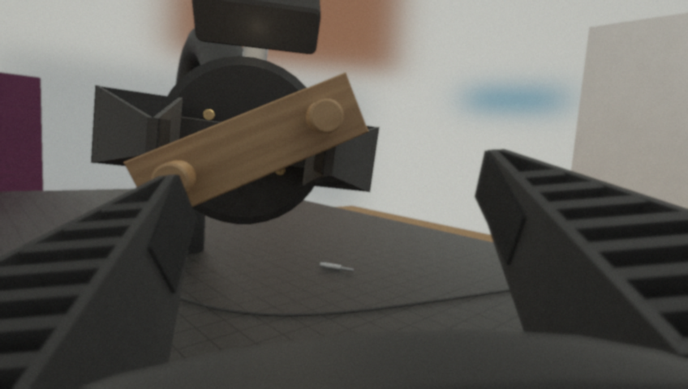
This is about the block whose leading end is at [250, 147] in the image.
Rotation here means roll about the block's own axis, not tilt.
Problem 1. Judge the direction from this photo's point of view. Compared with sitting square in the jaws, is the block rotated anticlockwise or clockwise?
anticlockwise
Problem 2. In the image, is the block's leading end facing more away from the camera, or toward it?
toward
